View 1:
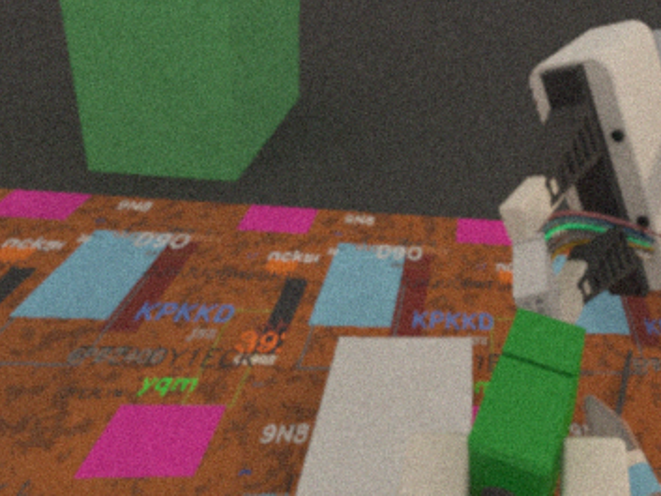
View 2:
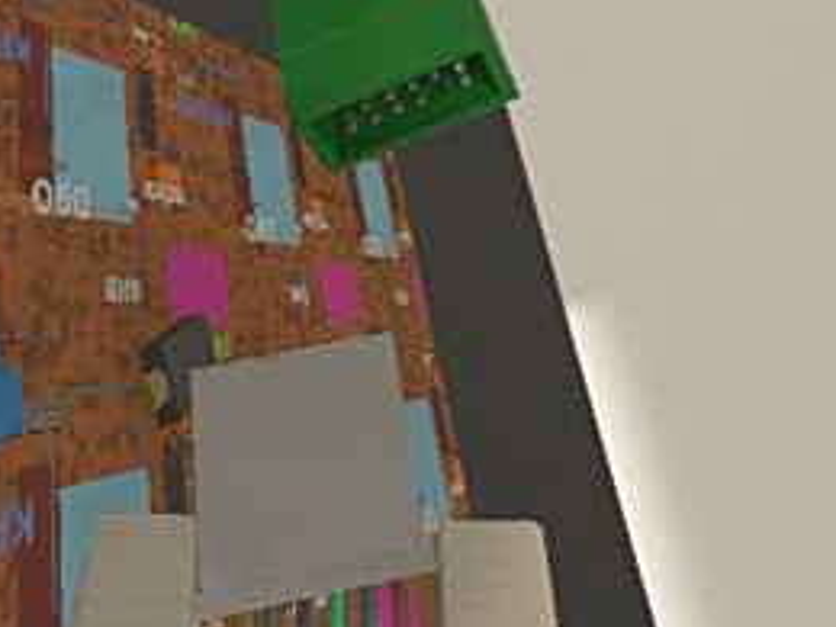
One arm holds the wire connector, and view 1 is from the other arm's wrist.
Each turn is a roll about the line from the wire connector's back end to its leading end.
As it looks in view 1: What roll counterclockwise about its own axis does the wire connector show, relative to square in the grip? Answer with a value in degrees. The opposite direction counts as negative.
-4.3
